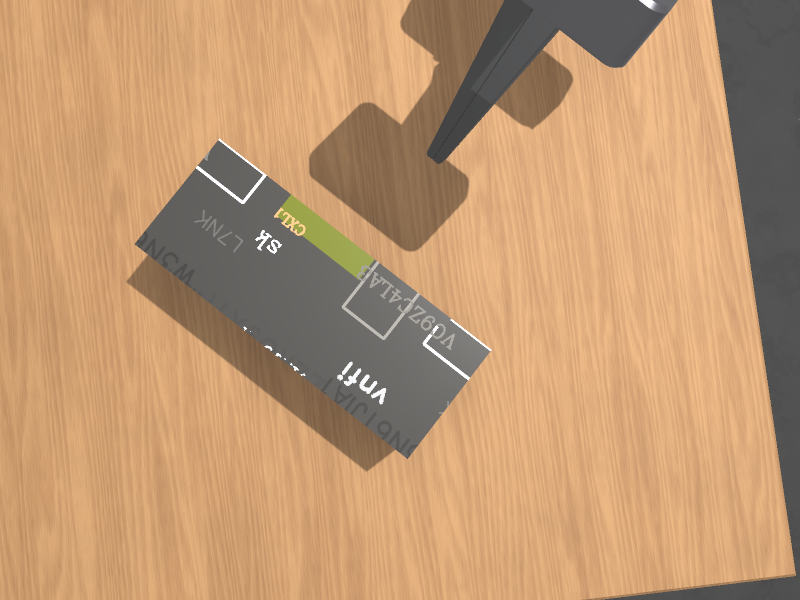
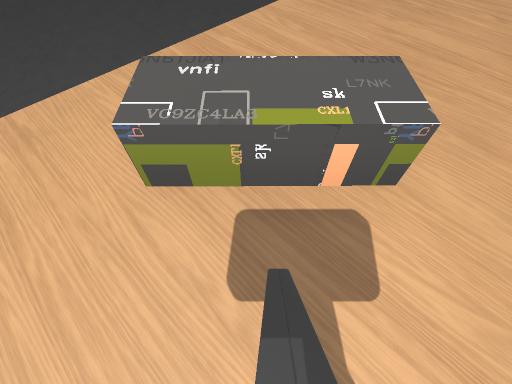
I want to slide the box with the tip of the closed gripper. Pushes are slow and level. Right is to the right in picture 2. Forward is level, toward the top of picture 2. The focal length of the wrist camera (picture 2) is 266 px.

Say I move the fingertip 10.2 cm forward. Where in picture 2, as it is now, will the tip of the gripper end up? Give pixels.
[270, 120]

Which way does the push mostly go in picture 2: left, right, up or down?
up

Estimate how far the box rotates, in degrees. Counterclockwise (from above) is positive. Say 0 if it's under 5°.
0

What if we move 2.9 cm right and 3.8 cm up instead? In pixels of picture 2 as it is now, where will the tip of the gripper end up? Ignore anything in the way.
[376, 237]

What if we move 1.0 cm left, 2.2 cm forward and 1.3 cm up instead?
[255, 216]
